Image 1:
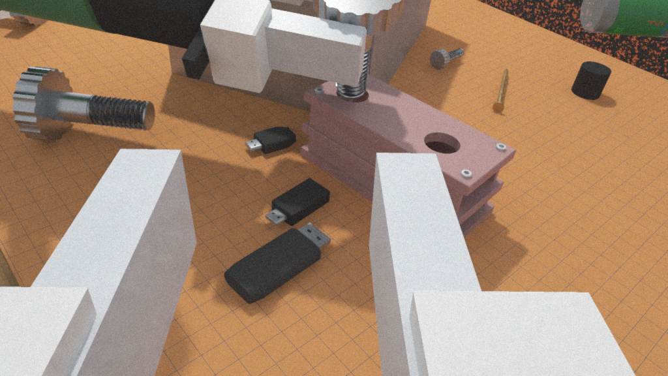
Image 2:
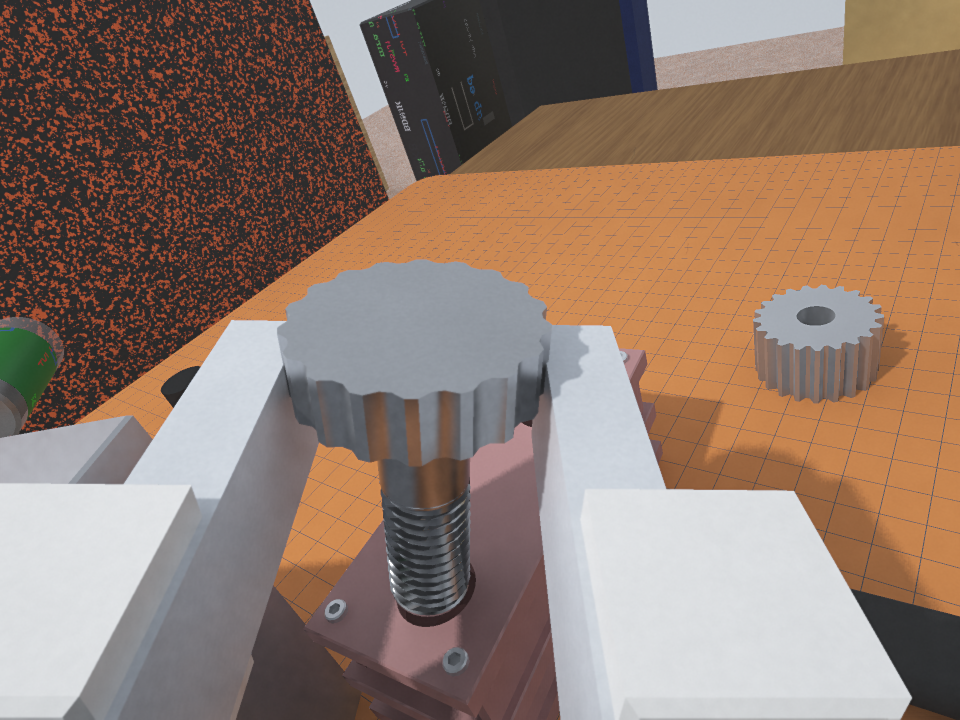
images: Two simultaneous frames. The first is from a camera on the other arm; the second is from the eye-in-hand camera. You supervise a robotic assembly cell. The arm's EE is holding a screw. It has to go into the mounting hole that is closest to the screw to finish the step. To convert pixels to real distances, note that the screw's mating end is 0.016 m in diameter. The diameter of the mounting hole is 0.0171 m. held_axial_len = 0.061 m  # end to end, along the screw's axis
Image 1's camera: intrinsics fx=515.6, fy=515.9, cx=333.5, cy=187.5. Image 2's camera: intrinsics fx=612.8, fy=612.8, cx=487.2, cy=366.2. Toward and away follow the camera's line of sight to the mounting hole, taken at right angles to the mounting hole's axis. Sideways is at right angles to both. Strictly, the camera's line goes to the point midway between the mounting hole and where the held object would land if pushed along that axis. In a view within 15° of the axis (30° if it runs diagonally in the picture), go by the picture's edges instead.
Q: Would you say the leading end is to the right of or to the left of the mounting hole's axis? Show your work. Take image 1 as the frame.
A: Leading end at (351, 87), mounting hole at (352, 93)
Gap along the axis ≈ 3.3 mm
Pushed straight in, it lands at (350, 93)
Its miss has a component of 2.2 px to the left
Scale that way ≈ 1.93 px/mm
Offset = 2.2 / 1.93 = 1.1 mm
Final answer: left
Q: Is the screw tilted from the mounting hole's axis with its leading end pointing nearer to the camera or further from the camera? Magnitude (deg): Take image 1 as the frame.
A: 18° further
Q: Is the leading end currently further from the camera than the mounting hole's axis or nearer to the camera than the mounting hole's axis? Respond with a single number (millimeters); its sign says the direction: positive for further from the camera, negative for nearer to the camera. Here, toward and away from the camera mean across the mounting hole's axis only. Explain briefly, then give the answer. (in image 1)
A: Image 1: leading end at (351, 87), mounting hole at (352, 93)
Image 2: leading end at (430, 583), mounting hole at (435, 587)
Let g be the gap along the axis, d the offset away from image 1's camera, and s the offset to the right in image 1
s ≈ -1.1 mm
In image 1 it looks 2.9 mm out along the axis: 0.87 g + 0.49 d = 2.9
In image 2 it looks -0.5 mm across the axis (right is positive): -0.94 d + 0.33 s = -0.5
Solving: g = 3.3 mm, d = 0.1 mm
Final answer: +0.1
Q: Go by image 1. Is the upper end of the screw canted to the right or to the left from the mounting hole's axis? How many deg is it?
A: 2° left
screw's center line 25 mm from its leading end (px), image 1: (354, 50)
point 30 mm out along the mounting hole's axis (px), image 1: (359, 39)
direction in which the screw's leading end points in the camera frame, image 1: [-0.03, 0.54, 0.84]
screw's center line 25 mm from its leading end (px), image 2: (425, 495)
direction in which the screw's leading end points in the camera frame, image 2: [-0.02, 0.82, 0.57]
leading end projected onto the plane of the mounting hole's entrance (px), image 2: (435, 592)
